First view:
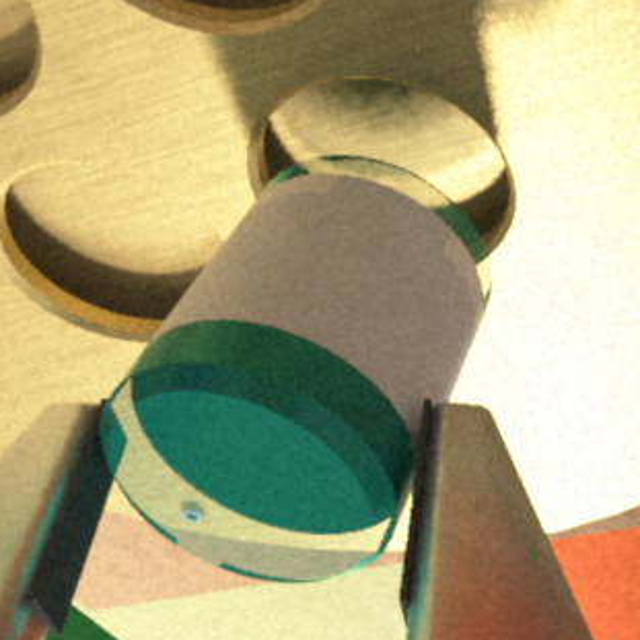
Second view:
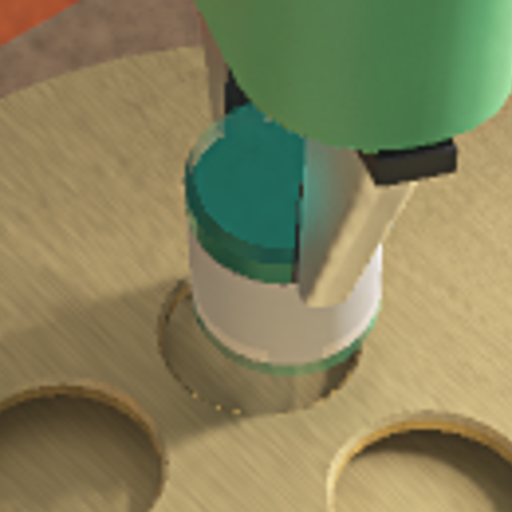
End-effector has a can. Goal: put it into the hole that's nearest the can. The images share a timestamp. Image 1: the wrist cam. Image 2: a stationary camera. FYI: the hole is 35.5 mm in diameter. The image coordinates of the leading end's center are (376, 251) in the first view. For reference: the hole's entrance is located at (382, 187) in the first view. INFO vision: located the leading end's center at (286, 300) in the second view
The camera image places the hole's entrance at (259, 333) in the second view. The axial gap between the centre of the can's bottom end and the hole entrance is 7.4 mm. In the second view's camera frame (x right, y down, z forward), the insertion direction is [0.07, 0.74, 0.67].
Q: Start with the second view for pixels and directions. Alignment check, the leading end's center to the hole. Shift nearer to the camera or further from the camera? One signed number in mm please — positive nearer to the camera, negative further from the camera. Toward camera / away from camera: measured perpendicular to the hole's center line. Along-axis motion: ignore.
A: 2
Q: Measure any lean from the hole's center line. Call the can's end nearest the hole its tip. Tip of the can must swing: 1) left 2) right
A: 1
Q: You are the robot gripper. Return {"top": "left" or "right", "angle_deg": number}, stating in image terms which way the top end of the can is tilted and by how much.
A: {"top": "left", "angle_deg": 2}
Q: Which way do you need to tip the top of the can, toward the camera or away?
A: away
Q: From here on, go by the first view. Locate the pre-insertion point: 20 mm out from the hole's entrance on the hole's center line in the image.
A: (347, 292)
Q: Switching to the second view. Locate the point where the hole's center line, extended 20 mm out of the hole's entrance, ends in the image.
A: (262, 262)
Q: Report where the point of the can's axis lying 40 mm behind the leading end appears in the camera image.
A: (282, 180)
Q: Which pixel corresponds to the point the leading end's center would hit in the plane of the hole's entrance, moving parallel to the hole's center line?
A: (284, 325)
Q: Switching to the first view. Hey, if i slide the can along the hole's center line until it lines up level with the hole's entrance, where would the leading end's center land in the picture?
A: (388, 214)
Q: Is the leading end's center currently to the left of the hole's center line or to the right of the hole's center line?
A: right
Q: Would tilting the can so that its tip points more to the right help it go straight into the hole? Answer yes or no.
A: no
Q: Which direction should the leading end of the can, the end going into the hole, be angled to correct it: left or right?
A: left
